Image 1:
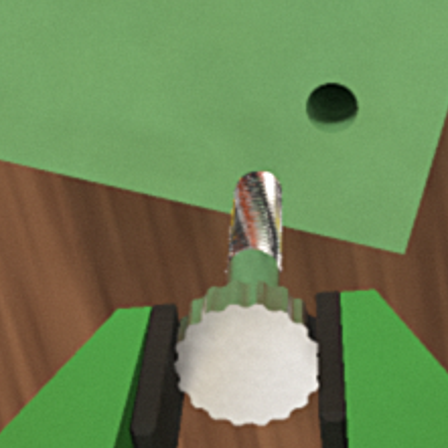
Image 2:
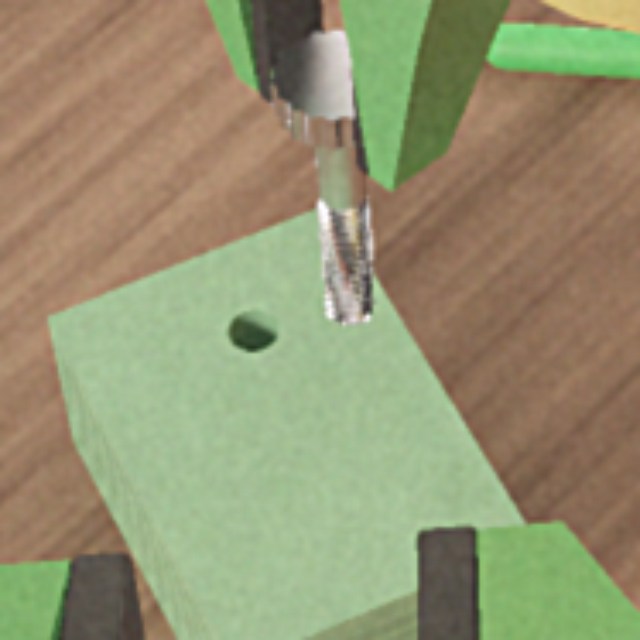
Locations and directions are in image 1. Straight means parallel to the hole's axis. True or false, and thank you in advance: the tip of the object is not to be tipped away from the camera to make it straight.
False
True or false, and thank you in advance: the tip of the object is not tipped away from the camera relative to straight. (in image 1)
True
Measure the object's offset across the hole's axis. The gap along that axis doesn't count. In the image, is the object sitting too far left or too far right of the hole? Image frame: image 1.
Left
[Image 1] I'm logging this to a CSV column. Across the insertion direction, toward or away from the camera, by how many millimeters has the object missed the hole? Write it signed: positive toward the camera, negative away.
-8.7
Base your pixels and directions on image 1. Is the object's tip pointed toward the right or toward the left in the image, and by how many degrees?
Toward the left, 5°
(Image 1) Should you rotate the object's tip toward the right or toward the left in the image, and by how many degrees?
Toward the right, 5°
